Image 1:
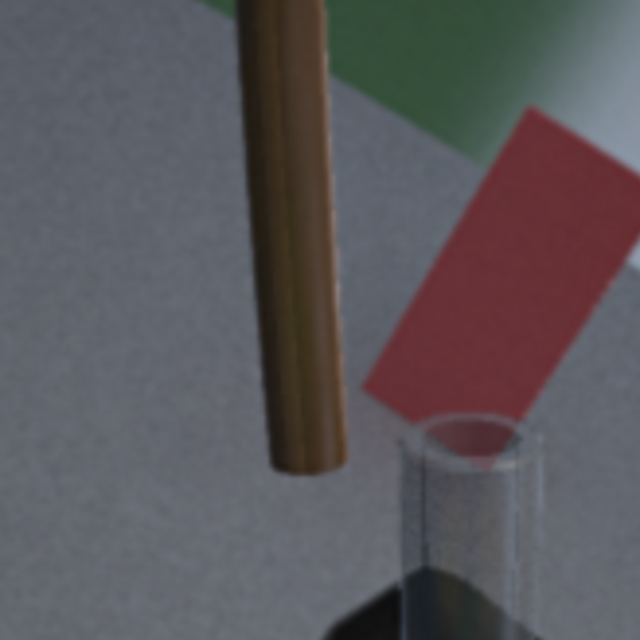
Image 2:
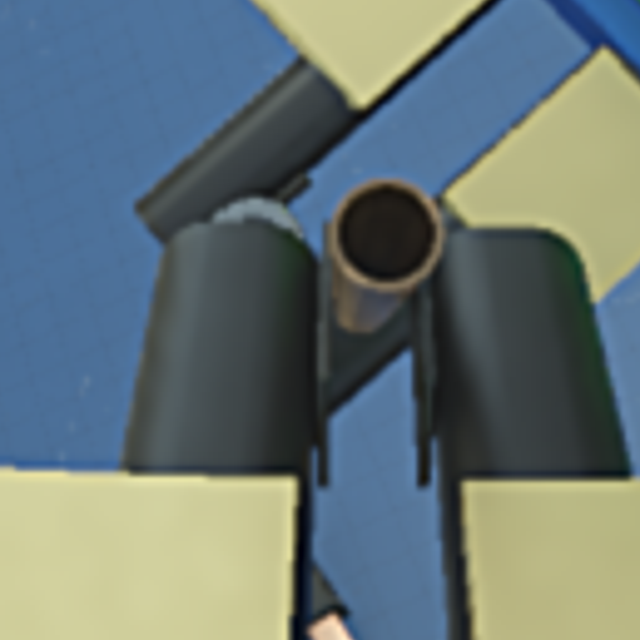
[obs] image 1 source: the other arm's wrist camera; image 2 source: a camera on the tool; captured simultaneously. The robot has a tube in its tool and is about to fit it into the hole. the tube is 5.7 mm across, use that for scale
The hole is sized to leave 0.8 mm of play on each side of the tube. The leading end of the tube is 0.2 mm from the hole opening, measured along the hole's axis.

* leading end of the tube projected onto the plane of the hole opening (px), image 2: [361, 305]
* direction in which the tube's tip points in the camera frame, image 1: [0.02, 0.86, 0.51]
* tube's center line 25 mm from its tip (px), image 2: [366, 293]
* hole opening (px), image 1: [471, 437]
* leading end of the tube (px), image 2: [361, 305]
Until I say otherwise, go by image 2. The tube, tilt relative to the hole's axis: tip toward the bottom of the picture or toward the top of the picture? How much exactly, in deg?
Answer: 1° up
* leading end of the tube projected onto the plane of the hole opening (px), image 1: [308, 462]
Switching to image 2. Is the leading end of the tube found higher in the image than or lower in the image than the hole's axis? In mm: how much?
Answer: 5.8 mm lower
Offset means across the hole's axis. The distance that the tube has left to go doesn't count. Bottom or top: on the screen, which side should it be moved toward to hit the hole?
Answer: top
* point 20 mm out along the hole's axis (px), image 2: [239, 230]
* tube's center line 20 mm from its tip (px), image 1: [289, 183]
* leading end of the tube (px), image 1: [308, 459]
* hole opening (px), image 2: [255, 250]
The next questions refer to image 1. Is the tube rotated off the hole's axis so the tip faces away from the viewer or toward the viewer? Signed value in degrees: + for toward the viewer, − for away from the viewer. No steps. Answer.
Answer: 0
